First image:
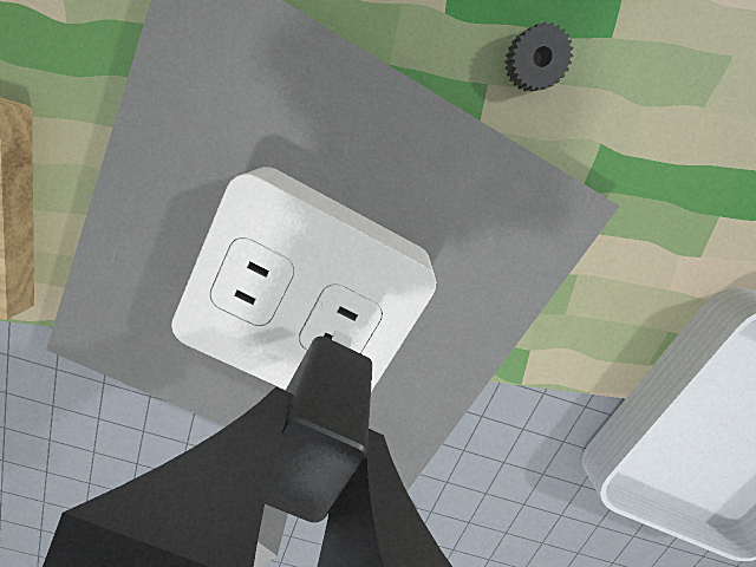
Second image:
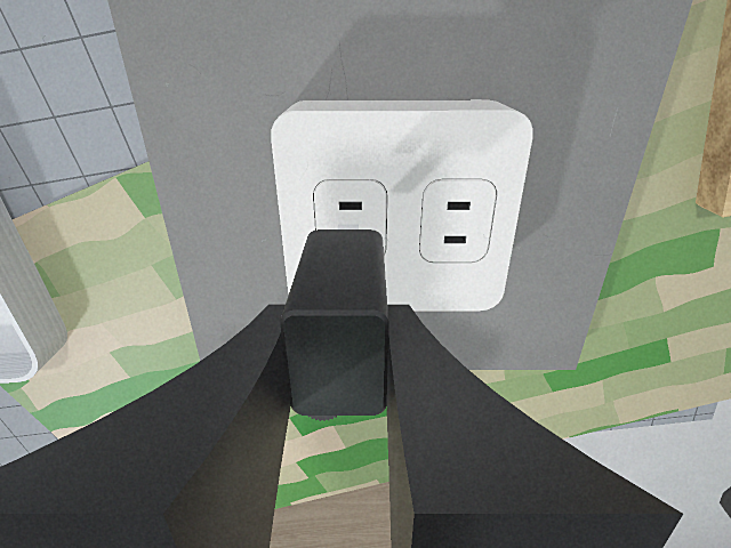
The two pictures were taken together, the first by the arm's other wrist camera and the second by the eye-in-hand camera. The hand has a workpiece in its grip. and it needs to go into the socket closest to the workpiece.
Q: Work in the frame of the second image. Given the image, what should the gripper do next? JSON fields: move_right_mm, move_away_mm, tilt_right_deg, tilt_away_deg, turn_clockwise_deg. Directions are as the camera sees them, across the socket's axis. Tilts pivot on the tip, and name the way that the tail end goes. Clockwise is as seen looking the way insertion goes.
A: {"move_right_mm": 0.0, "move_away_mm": -0.1, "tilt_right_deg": 0, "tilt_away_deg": 0, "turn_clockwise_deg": 0}
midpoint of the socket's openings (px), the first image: [340, 326]
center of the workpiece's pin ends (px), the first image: [334, 349]
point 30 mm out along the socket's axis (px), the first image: [330, 368]
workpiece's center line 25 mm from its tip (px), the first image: [324, 391]
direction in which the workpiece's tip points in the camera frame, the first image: [0.01, -0.36, 0.93]
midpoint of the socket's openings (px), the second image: [350, 223]
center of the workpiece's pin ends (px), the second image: [349, 245]
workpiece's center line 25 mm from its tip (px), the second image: [344, 285]
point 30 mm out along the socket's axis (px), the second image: [347, 263]
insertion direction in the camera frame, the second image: [0.00, -0.49, 0.87]
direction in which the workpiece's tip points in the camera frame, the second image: [0.00, -0.48, 0.87]
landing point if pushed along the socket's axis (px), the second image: [351, 223]
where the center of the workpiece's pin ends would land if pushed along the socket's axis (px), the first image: [340, 326]
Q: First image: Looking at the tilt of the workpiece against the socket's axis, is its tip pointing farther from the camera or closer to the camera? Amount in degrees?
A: 0.4° closer
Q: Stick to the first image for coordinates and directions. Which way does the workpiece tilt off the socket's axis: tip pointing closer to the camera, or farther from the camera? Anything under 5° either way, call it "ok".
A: ok
